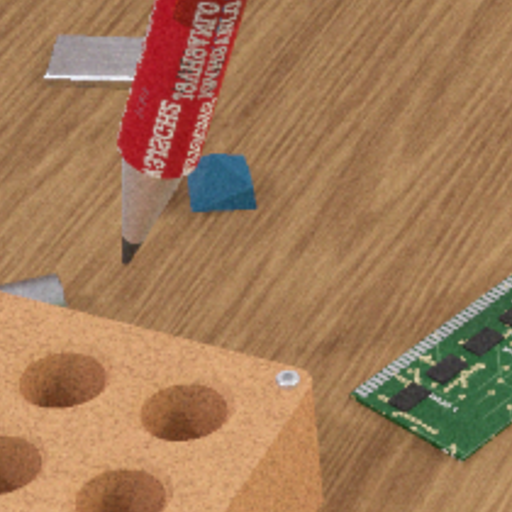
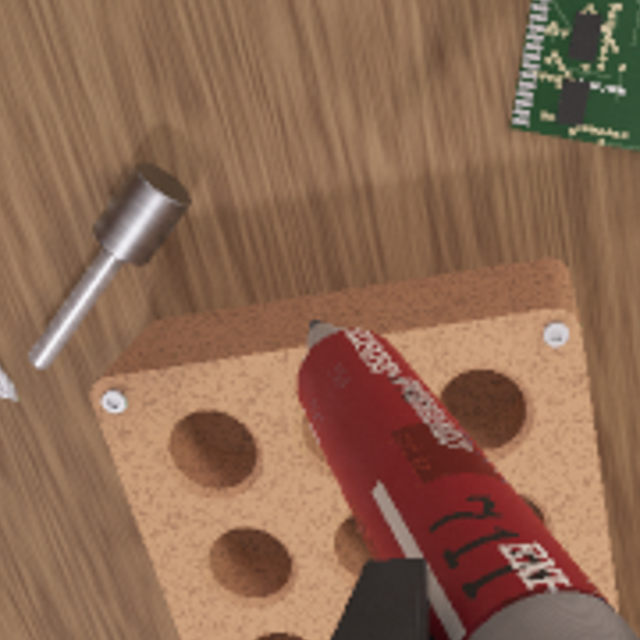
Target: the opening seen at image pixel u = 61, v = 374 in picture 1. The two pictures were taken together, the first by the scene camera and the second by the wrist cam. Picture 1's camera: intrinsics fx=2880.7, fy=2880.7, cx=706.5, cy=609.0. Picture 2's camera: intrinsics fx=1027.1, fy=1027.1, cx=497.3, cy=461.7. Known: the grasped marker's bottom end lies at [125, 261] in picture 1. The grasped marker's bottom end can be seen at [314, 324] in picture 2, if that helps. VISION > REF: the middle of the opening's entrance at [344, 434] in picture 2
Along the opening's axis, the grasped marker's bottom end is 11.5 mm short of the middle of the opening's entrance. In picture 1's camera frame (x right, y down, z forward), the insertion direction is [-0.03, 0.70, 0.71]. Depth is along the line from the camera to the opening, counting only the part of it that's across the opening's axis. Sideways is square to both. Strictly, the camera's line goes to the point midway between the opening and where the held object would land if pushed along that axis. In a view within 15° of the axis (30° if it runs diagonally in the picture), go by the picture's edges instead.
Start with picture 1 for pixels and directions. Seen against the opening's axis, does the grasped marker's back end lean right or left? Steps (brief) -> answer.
Leading end at [125, 261]
50 mm back along its center line: [168, 112]
If it were straight, that would be at [99, 86]
The difference has a component of 64.1 px right
At about 4.52 px/mm, that's 64.1 / 4.52 = 14.2 mm
Its back end leans asin(14.2 / 50) = 16° that way, so its leading end points left
So: right

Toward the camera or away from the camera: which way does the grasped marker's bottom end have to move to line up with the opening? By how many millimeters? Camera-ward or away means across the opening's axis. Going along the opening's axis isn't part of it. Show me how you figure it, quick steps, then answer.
Picture 1: leading end at [125, 261], opening at [61, 374]
Picture 2: leading end at [314, 324], opening at [344, 434]
Let g be the gap along the axis, d the offset away from picture 1's camera, and s the offset to the right in picture 1
s ≈ 18.7 mm
In picture 1 it looks 23.9 mm out along the axis: 0.77 g + 0.64 d - 0.01 s = 23.9
In picture 2 it looks -12.5 mm across the axis (right is positive): -0.89 d + 0.46 s = -12.5
Solving: g = 11.6 mm, d = 23.7 mm
So: toward, 23.7 mm

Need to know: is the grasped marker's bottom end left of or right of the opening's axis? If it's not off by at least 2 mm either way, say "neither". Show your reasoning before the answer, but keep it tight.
Leading end at [125, 261], opening at [61, 374]
Gap along the axis ≈ 11.5 mm
Pushed straight in, it lands at [131, 299]
Its miss has a component of 80.8 px right
Scale that way ≈ 4.31 px/mm
Offset = 80.8 / 4.31 = 18.7 mm
So: right

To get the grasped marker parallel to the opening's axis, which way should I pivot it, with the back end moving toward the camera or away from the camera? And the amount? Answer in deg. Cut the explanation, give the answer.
away, 11°
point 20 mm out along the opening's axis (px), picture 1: [49, 308]
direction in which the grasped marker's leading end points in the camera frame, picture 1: [-0.34, 0.58, 0.74]
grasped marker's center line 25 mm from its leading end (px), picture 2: [337, 360]
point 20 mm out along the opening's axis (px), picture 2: [331, 476]
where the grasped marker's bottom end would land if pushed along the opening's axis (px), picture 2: [323, 305]

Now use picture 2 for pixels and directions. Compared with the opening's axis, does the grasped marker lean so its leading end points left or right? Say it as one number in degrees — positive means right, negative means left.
-16

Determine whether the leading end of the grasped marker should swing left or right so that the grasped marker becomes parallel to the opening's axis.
right
